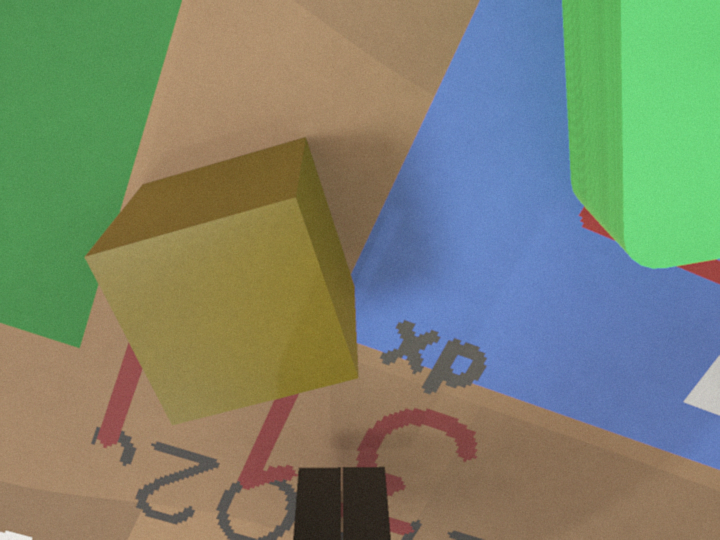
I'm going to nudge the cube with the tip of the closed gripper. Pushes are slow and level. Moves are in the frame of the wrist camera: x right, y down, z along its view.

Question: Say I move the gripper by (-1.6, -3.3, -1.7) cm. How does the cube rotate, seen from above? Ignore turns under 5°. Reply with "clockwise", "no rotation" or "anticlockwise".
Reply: clockwise

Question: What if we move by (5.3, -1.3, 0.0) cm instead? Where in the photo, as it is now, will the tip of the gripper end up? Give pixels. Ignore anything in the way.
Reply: (671, 416)
